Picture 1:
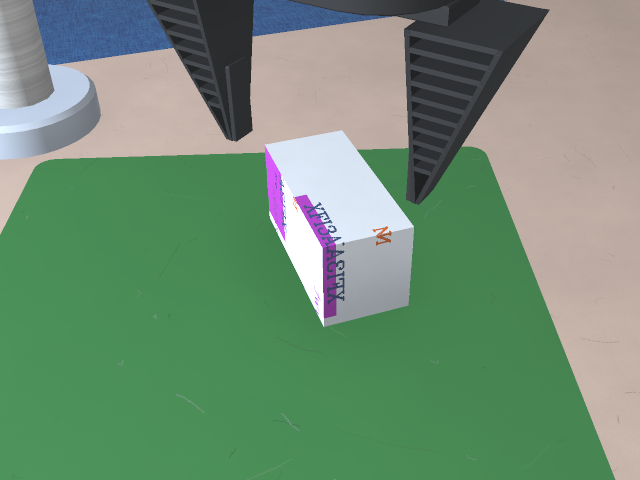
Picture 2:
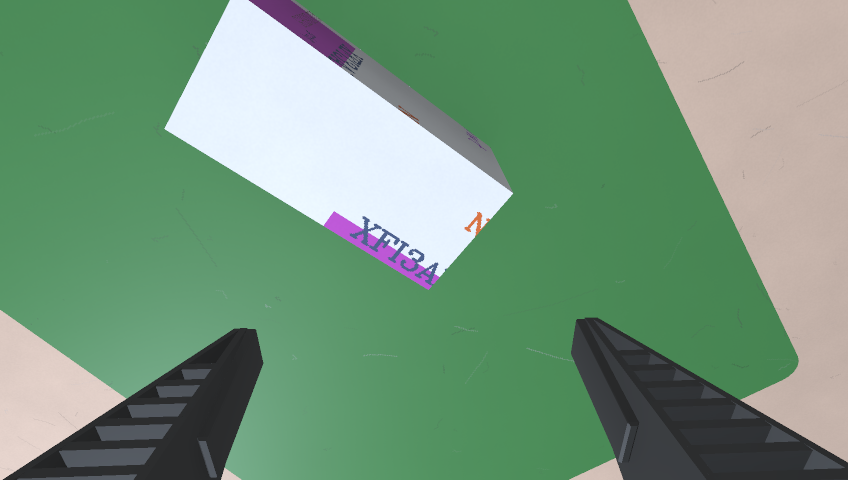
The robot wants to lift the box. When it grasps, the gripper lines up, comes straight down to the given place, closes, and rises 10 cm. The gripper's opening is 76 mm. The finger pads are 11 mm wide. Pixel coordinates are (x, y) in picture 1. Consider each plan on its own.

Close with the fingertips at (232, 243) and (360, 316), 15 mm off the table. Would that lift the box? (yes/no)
no

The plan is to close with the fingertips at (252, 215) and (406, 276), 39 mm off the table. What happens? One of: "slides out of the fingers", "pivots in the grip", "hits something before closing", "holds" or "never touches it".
slides out of the fingers

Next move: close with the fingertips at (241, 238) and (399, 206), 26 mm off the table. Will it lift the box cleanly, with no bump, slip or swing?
Yes.

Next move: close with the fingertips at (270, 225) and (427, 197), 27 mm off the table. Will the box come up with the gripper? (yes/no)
yes

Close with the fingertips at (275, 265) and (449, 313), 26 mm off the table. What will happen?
A finger catches its edge, and pushes it aside.

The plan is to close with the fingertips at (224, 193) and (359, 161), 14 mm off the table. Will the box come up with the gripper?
No.

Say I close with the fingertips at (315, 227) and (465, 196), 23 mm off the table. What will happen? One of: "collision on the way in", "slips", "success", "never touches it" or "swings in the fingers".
collision on the way in

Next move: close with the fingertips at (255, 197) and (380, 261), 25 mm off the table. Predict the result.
A finger hits the box on the way in.

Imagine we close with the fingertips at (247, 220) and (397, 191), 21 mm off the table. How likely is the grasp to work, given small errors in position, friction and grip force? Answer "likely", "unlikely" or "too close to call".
likely
